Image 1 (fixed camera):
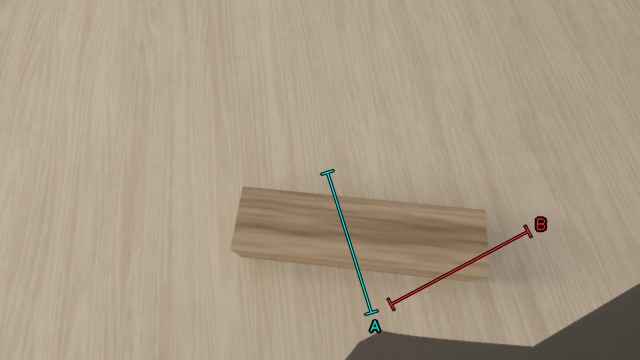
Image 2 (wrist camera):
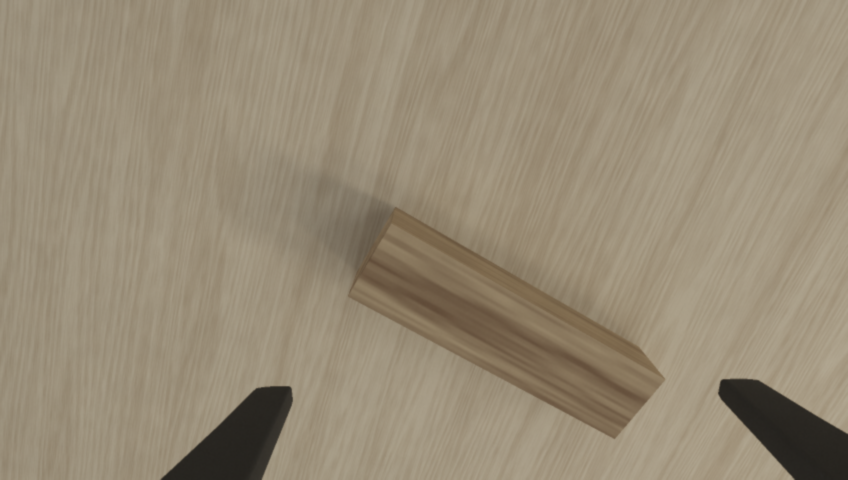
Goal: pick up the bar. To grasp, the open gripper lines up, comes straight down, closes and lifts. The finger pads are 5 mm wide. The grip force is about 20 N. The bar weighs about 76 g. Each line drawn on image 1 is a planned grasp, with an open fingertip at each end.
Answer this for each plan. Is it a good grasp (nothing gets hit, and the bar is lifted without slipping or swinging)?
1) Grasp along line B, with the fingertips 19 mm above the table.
No.
